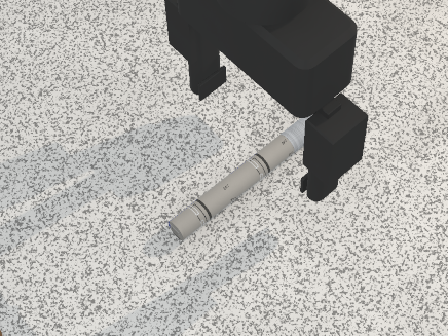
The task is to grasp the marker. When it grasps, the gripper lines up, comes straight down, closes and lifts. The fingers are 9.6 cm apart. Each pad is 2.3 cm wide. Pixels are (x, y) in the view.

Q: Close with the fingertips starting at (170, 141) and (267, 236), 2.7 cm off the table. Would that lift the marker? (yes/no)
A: no
